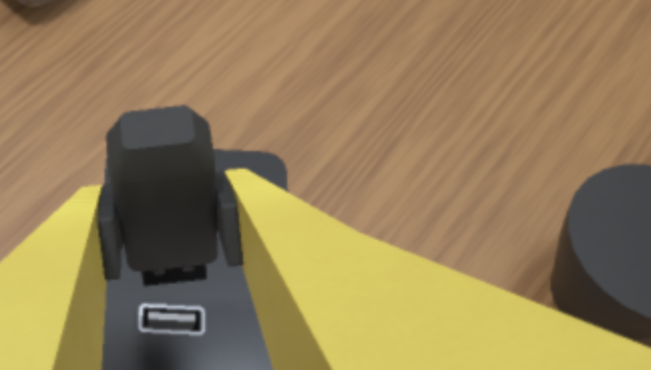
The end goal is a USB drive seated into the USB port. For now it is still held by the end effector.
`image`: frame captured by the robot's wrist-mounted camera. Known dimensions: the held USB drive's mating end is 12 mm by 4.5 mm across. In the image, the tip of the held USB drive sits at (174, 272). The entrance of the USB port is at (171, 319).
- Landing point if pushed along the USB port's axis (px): (167, 318)
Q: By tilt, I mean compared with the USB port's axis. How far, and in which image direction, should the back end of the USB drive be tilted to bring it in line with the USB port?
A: 7° to the right
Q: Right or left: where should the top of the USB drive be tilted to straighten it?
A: right
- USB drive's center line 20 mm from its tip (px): (168, 221)
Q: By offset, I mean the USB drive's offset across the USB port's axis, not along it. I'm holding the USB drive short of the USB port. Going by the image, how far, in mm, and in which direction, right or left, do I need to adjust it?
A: 1.0 mm, right
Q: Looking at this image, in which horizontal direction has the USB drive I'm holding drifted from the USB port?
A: To the left.
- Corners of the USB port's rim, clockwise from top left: (142, 306), (201, 310), (201, 332), (141, 328)
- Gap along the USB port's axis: 22.0 mm
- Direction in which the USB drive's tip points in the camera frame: [0.10, 0.54, 0.84]
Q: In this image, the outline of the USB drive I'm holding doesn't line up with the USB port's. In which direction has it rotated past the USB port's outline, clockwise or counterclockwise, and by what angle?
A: Counterclockwise, 7°.
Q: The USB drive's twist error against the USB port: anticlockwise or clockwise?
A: The twist error is anticlockwise.
